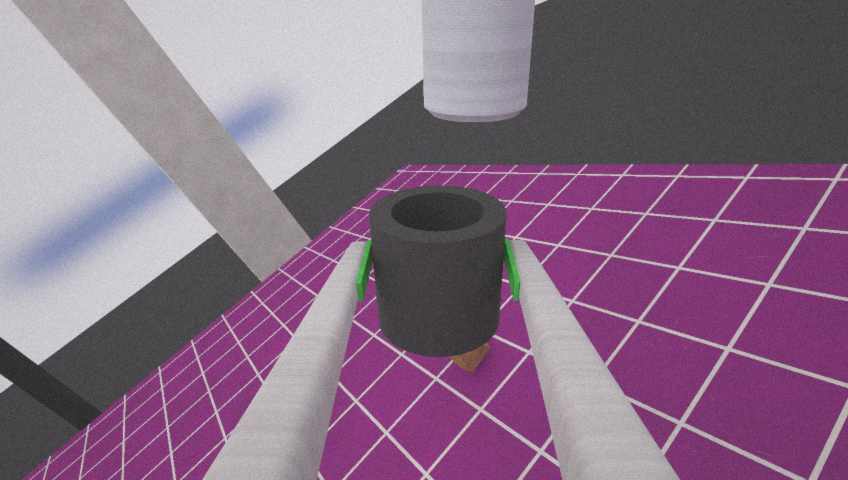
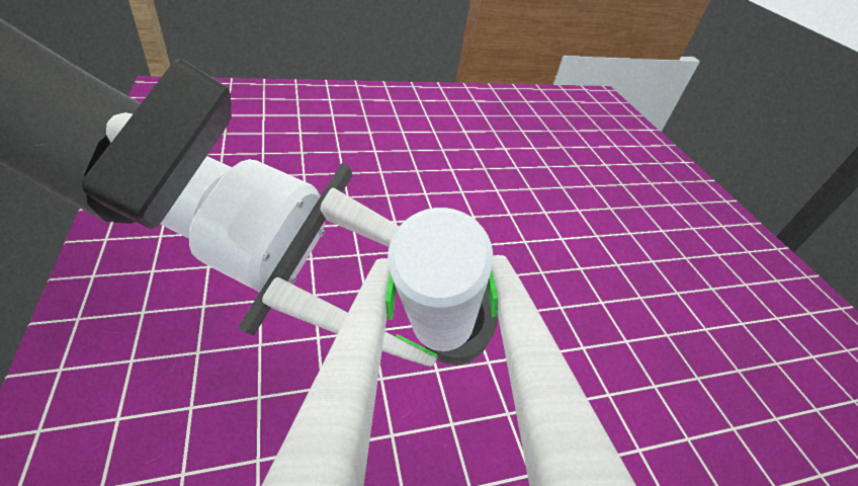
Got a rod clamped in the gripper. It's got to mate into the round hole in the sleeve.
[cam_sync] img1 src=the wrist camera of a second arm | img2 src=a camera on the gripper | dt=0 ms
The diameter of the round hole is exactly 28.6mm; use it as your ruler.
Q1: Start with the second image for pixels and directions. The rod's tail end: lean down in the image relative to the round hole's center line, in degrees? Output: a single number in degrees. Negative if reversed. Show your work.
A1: Leading end at (443, 320)
50 mm back along its center line: (441, 291)
If it were straight, that would be at (441, 291)
The difference has a component of 0.0 px down in the image
At about 2.9 px/mm, that's 0.0 / 2.9 = 0.0 mm
Its tail end leans asin(0.0 / 50) = 0° that way
Answer: 0
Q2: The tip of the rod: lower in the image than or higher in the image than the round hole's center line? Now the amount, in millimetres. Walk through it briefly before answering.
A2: Leading end at (443, 320), round hole at (456, 315)
Gap along the axis ≈ 30.0 mm
Pushed straight in, it lands at (443, 331)
Its miss has a component of 16.4 px down in the image
Scale that way ≈ 1.98 px/mm
Offset = 16.4 / 1.98 = 8.3 mm
Answer: 8.3 mm lower
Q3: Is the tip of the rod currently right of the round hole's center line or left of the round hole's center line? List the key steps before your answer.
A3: Leading end at (443, 320), round hole at (456, 315)
Gap along the axis ≈ 30.0 mm
Pushed straight in, it lands at (443, 331)
Its miss has a component of 13.2 px left
Scale that way ≈ 1.99 px/mm
Offset = 13.2 / 1.99 = 6.6 mm
Answer: left
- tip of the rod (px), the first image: (474, 111)
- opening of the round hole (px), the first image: (437, 210)
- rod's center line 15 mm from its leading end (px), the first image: (476, 52)
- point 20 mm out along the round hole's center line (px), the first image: (436, 146)
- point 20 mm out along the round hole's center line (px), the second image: (457, 306)
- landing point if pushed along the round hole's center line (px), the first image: (471, 212)
